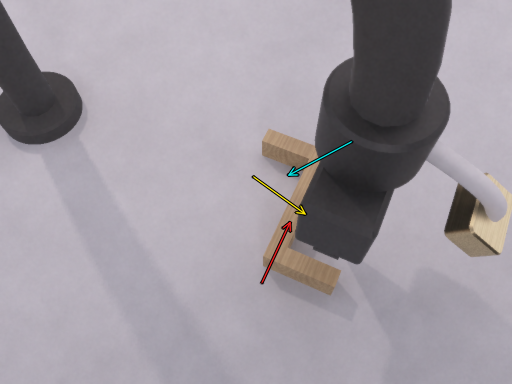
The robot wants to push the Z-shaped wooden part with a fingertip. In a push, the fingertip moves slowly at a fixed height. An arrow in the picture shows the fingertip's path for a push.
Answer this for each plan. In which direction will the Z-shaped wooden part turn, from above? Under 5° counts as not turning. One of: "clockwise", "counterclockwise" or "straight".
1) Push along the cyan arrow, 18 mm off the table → counterclockwise
